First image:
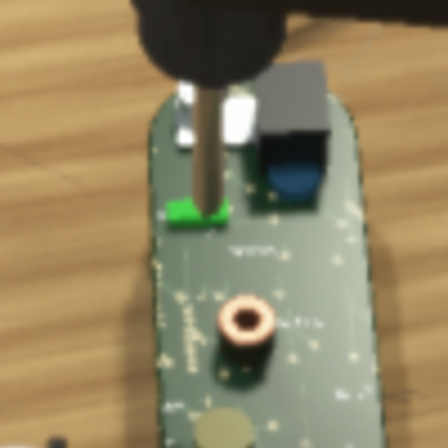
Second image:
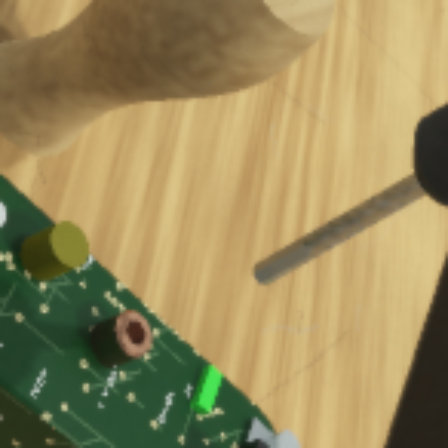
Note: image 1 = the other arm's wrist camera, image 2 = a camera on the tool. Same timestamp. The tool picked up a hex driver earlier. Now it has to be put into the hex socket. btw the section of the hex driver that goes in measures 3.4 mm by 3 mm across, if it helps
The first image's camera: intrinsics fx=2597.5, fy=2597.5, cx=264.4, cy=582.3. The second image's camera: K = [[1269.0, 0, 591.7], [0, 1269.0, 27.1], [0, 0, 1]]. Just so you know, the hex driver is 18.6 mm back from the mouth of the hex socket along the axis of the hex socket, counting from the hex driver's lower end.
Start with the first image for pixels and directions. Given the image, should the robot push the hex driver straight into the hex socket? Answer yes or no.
No. Swing the hex driver's tail end 7 degrees to the far side, pivoting on its tip. Twist it 5 degrees clockwise, as seen from its tail end. Shift the hex driver 4.6 mm right and 2.2 mm to the near side. Then guide it straight in.
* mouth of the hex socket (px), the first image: (247, 318)
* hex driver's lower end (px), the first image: (208, 205)
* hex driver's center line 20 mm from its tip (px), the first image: (210, 106)
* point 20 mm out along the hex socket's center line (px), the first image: (250, 214)
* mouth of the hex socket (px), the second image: (136, 332)
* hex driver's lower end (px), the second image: (260, 275)
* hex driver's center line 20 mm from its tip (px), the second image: (367, 213)
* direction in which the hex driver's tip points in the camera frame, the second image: [-0.80, 0.48, 0.36]
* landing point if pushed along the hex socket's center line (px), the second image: (157, 319)
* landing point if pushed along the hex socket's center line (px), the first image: (207, 302)
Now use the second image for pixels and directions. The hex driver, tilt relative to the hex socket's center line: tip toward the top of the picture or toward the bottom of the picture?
down
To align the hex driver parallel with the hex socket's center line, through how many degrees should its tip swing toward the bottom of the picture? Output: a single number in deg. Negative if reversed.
-5
